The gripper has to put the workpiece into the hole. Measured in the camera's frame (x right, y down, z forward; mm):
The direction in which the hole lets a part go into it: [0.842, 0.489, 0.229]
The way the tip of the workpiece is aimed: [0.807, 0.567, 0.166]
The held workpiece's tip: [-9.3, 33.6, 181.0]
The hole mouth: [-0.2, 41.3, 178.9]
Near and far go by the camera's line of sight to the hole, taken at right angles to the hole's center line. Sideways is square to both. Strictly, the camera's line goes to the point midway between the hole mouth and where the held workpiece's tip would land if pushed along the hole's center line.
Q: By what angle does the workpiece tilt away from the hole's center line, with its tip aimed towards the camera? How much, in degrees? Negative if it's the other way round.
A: 3
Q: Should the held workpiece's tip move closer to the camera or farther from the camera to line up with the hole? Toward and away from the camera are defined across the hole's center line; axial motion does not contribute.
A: closer
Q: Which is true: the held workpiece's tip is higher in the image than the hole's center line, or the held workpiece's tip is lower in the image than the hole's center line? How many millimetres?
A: higher, 3.1 mm
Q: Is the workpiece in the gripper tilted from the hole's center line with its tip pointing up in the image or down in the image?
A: down
